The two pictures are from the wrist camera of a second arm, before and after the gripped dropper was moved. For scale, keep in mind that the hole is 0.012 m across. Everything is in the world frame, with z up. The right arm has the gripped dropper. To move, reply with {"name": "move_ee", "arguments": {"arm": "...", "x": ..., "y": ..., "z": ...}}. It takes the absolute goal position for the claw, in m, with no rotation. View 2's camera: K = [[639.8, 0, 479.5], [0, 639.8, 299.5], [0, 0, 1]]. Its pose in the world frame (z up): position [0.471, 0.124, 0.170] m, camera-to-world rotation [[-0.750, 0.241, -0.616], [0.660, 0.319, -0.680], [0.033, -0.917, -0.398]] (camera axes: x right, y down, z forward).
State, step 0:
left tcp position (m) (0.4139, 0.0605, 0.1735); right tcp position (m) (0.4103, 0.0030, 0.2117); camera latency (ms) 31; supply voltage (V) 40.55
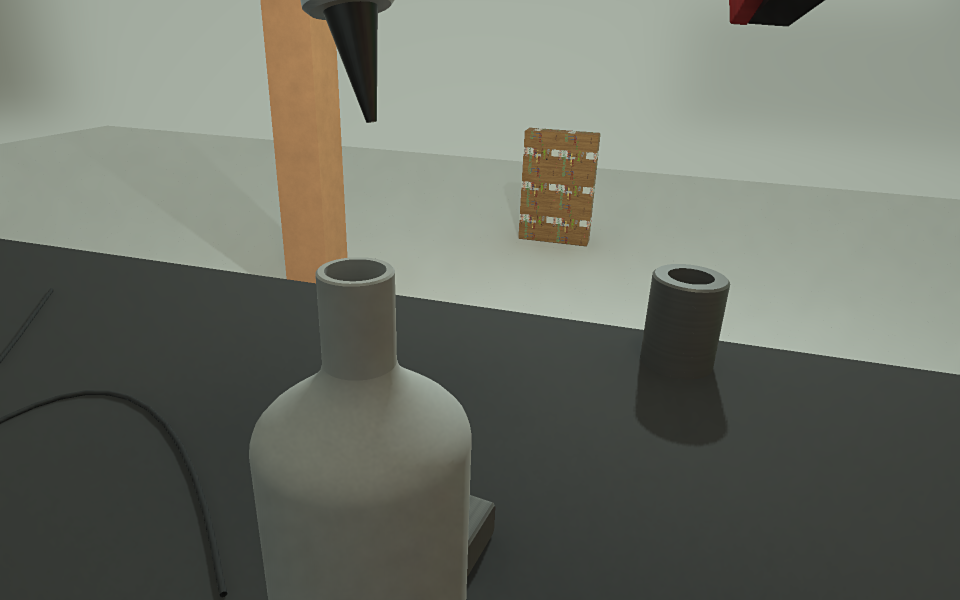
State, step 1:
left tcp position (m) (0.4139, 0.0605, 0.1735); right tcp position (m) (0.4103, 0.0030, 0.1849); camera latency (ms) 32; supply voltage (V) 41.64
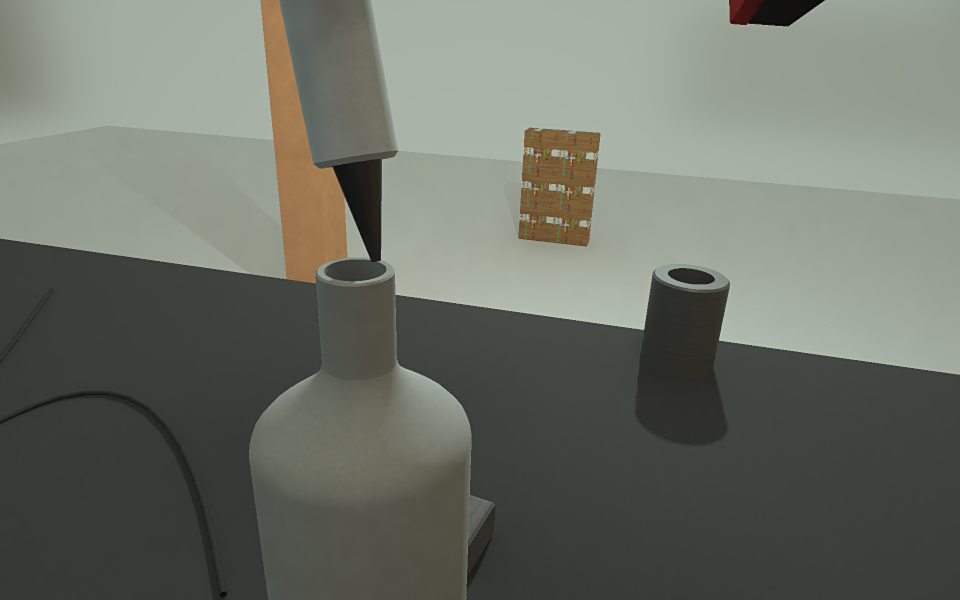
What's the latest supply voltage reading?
41.64 V

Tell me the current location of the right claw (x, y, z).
(0.4103, 0.0030, 0.1849)

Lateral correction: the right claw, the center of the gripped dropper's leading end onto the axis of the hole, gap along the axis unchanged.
{"name": "move_ee", "arguments": {"arm": "right", "x": 0.4151, "y": 0.0030, "z": 0.1849}}

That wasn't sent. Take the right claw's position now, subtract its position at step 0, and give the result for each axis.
(0.0000, 0.0000, -0.0268)
